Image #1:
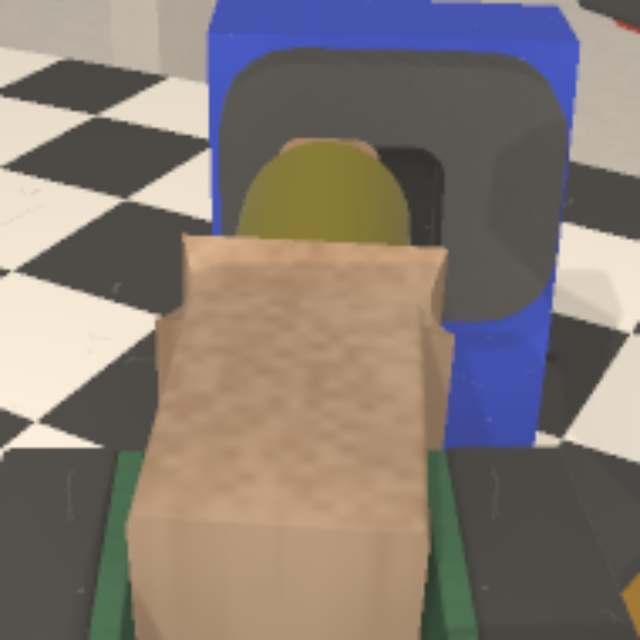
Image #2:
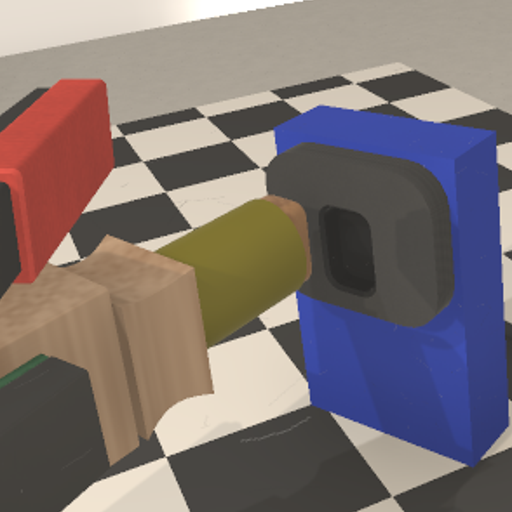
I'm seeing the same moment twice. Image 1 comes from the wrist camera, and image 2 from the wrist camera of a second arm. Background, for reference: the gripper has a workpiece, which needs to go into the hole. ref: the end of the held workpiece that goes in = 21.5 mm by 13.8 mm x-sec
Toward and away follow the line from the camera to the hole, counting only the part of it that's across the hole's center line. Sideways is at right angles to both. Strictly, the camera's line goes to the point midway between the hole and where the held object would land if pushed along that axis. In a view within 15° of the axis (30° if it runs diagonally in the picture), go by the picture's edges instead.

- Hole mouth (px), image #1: [386, 221]
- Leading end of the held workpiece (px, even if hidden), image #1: [327, 207]
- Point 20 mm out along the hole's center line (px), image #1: [392, 286]
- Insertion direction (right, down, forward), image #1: [0.00, -0.55, 0.84]
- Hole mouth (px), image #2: [347, 251]
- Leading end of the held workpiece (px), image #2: [289, 236]
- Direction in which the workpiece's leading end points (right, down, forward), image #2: [0.62, -0.33, 0.71]
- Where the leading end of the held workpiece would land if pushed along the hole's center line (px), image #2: [316, 219]
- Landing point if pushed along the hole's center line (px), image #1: [327, 176]
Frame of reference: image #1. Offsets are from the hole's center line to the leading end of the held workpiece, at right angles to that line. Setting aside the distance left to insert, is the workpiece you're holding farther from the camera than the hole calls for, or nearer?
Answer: Nearer
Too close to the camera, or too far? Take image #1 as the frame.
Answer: Too close.
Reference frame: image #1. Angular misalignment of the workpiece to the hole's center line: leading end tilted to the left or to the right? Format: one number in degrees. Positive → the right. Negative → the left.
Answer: 2.6
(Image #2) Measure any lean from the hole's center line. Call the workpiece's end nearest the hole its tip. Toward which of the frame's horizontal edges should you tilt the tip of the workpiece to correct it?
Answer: Toward the top edge
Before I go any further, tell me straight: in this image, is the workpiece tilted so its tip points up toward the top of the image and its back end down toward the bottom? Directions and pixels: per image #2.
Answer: No
